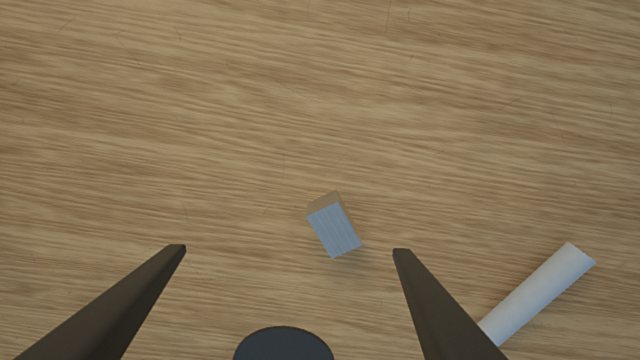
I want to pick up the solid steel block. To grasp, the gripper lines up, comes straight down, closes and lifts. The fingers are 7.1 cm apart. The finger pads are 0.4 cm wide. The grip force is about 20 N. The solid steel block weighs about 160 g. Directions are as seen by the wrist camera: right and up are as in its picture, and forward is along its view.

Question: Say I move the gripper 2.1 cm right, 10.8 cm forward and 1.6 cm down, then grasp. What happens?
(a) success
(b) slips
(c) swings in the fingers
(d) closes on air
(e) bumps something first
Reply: d
